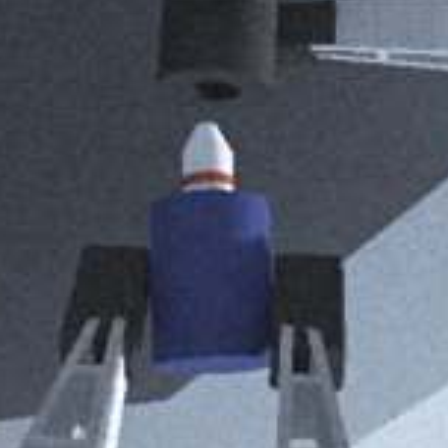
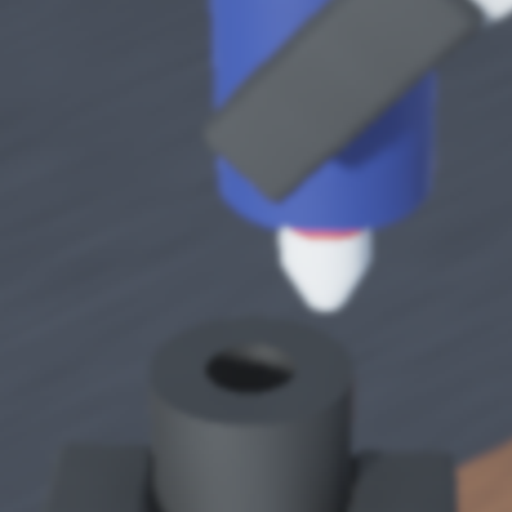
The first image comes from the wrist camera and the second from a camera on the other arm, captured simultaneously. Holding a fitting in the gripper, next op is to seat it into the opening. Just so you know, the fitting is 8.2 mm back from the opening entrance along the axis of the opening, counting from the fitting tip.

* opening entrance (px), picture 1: [214, 91]

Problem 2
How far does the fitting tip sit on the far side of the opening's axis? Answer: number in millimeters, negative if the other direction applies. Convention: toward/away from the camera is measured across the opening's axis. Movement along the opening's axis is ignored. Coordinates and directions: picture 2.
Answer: -1.4
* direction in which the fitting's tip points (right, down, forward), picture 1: [-0.05, -0.97, 0.22]
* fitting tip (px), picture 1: [205, 126]

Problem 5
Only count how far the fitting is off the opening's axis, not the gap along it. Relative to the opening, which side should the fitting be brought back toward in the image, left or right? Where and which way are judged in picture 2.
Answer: Left

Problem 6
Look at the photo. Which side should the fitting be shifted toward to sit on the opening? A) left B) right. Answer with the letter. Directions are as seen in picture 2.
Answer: A
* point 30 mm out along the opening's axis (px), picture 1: [203, 280]
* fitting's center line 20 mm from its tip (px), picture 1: [210, 257]
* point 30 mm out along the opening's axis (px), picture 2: [246, 57]
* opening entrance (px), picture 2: [250, 368]
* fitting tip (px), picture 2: [326, 297]
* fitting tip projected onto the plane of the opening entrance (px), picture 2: [326, 377]
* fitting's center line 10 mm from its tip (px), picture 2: [326, 199]
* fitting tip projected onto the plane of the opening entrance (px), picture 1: [209, 75]

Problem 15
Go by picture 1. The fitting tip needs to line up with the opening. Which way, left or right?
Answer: right

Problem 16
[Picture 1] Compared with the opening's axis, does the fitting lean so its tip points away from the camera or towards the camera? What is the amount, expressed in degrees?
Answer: 1.0° away
